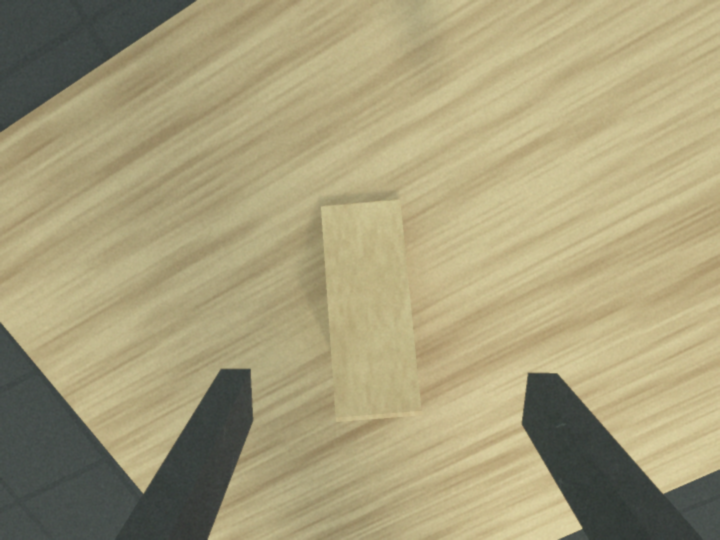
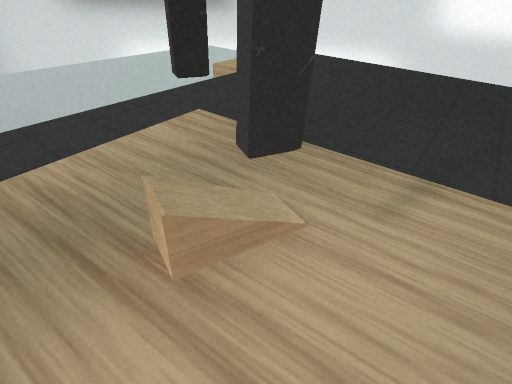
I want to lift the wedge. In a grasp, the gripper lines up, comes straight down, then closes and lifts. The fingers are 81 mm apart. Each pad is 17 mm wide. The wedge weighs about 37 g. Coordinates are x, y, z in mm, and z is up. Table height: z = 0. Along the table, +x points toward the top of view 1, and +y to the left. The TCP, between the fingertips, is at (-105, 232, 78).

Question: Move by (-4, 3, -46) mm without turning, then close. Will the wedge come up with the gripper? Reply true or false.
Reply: false

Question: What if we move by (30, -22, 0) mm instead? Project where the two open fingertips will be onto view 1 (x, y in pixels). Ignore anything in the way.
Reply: (325, 296) and (611, 300)

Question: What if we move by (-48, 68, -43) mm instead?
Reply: (119, 441) and (313, 443)

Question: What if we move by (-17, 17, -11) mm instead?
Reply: (212, 420) and (455, 423)

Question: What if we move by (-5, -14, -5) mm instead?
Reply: (303, 399) and (561, 402)

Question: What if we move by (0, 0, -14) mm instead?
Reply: (262, 370) and (508, 373)

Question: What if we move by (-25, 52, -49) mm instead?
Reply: (157, 386) and (351, 388)

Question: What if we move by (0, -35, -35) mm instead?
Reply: (366, 343) and (582, 346)

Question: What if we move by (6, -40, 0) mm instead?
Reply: (386, 375) and (658, 378)
